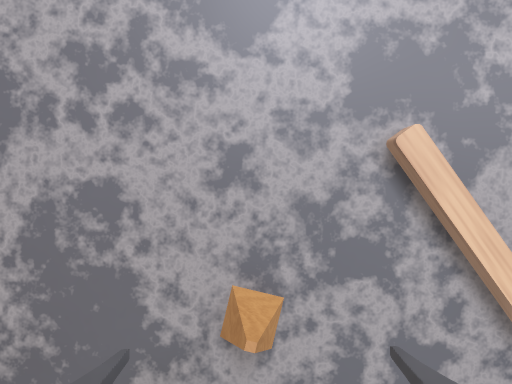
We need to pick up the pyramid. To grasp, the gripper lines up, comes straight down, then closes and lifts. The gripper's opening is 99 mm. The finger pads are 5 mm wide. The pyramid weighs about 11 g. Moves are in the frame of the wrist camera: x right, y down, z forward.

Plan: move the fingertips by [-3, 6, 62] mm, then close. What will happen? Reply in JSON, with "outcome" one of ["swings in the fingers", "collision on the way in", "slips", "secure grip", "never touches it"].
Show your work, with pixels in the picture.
Open fingertips: [164, 311] and [340, 309]
Their height above the table: 26 mm
Way in: clear.
Between the pads: nothing. They close 3 mm to the side of it.
Answer: {"outcome": "never touches it"}

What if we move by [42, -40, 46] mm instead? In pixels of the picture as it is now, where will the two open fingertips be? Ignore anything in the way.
[244, 234] and [435, 232]

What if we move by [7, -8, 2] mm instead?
[149, 330] and [406, 327]

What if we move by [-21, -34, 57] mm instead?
[131, 241] and [310, 239]

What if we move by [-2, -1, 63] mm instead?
[167, 298] and [341, 296]

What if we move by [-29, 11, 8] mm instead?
[65, 370] and [311, 368]

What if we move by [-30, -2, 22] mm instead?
[80, 324] and [302, 322]

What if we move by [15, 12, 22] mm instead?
[181, 356] and [403, 353]
